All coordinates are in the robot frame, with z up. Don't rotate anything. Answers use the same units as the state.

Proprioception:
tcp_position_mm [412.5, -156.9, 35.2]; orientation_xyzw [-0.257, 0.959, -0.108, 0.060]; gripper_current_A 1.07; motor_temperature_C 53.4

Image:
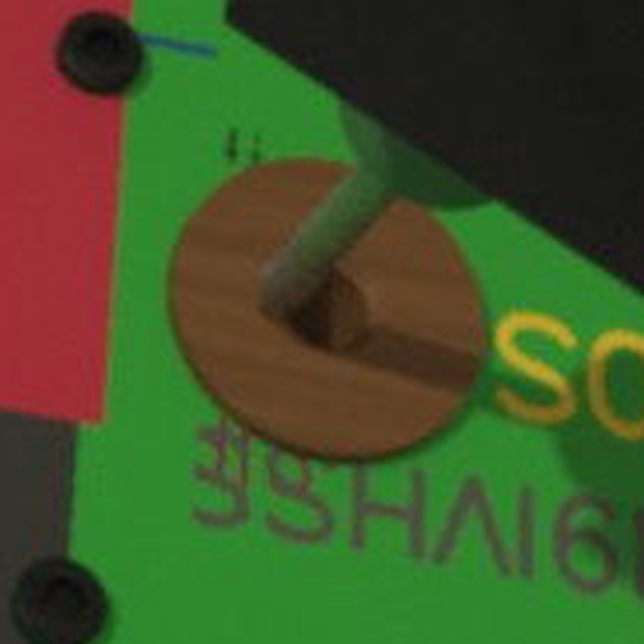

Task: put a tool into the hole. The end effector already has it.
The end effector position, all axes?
[412.5, -156.9, 35.2]

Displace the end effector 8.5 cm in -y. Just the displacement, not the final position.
[0.0, -85.0, 0.0]

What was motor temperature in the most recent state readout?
53.4 C
